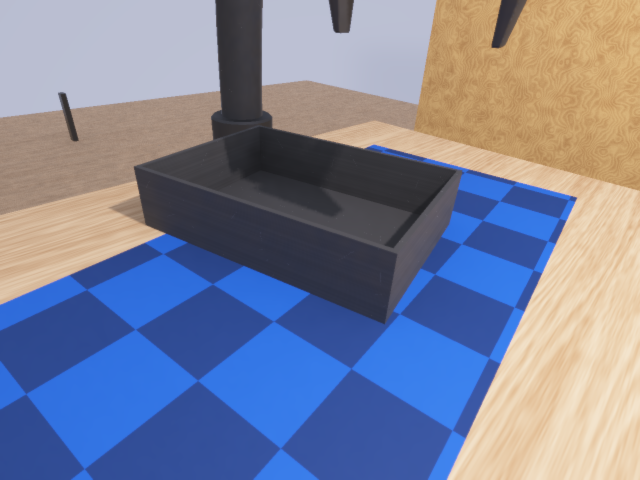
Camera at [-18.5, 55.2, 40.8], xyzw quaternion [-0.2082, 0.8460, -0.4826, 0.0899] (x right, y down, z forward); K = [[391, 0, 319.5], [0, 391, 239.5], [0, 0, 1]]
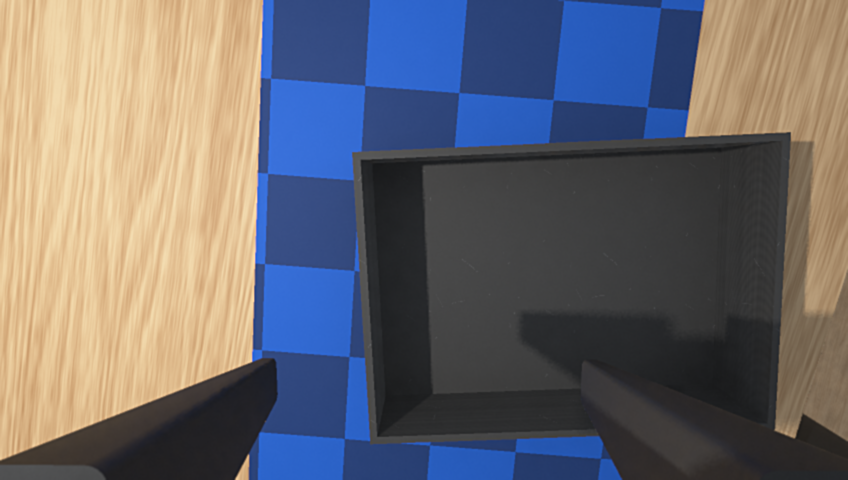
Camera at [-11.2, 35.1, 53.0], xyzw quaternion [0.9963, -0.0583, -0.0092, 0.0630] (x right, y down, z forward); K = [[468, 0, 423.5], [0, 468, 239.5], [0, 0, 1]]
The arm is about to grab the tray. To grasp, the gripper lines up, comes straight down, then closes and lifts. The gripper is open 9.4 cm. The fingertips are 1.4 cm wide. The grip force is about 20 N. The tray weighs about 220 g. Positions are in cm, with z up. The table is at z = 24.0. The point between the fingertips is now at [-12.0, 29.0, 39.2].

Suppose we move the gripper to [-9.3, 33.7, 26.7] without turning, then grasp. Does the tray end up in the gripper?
No.

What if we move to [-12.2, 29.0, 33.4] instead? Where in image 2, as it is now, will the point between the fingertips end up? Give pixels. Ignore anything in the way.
[424, 323]

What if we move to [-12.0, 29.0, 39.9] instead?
[428, 390]

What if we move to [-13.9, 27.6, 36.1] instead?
[381, 385]

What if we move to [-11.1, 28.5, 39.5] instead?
[459, 397]
